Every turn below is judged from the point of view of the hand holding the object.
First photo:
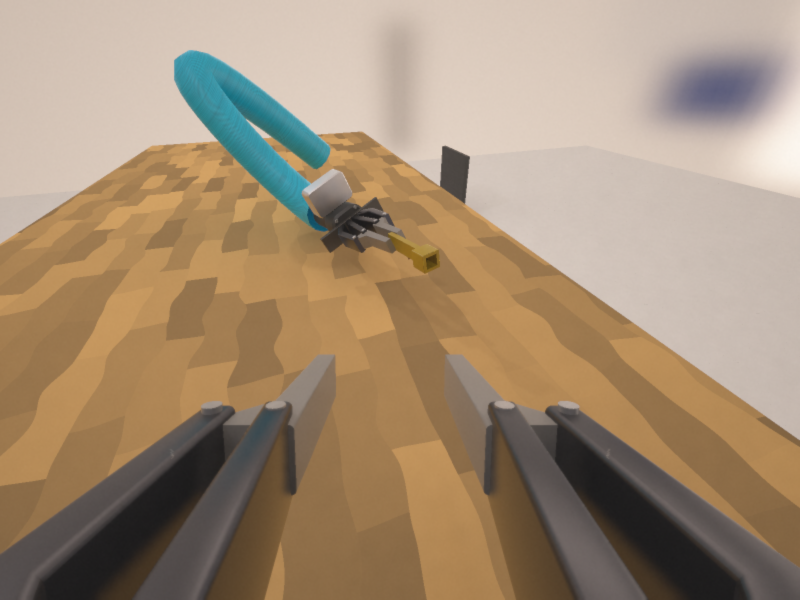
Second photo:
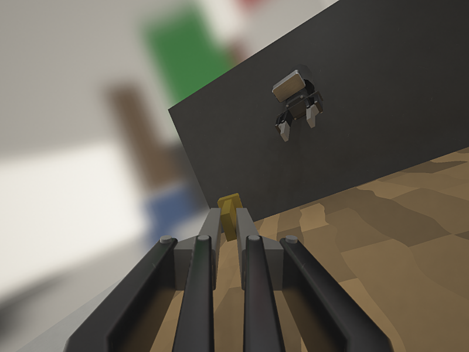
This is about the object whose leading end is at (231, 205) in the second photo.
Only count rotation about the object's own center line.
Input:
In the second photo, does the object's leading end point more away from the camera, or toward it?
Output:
away

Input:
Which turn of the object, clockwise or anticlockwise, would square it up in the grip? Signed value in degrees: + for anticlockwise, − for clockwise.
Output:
-16.6

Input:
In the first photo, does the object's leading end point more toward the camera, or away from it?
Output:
toward
